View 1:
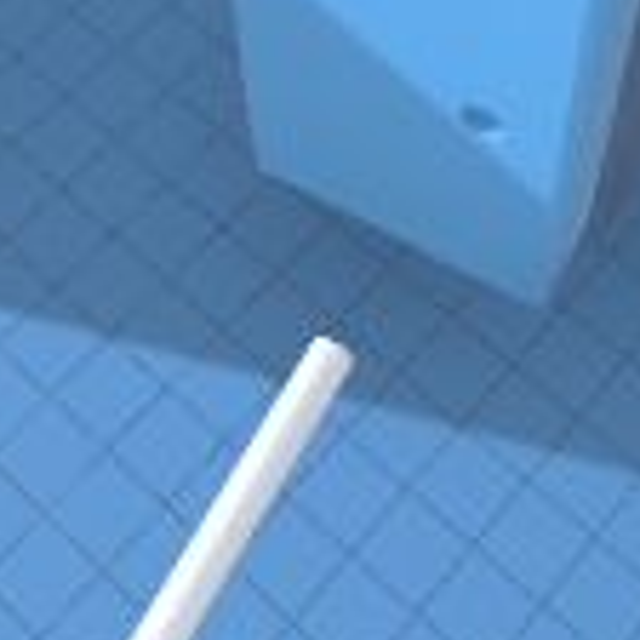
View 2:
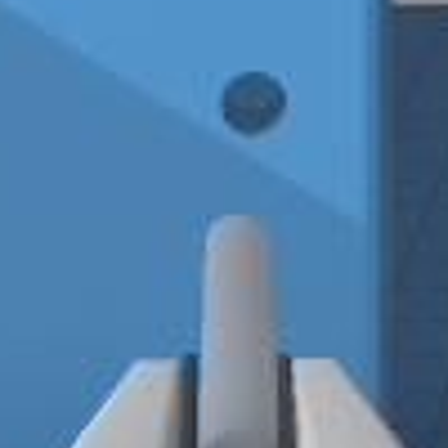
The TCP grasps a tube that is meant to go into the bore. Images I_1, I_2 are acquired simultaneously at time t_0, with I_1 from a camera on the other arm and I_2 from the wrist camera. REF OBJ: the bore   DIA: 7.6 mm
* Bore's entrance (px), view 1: (482, 122)
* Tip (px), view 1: (333, 350)
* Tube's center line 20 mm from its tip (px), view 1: (258, 476)
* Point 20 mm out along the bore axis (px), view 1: (419, 228)
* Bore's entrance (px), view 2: (253, 104)
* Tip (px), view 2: (237, 244)
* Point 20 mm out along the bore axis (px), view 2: (254, 156)
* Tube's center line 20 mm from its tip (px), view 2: (237, 317)
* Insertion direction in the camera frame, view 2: [0.00, -0.45, 0.89]
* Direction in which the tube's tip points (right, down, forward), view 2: [0.00, -0.45, 0.89]
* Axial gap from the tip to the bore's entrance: 41 mm
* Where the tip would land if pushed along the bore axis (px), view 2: (236, 125)
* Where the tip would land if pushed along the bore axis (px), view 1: (469, 125)
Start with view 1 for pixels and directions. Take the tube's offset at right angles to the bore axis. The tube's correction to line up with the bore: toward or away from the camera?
Toward
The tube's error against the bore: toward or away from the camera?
Away
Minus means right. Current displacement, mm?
1 mm
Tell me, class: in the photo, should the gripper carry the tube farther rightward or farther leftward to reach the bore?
It should carry it farther rightward.
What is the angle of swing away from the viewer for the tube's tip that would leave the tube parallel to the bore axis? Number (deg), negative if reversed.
0
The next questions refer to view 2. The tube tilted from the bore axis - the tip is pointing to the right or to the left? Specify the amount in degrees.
0°
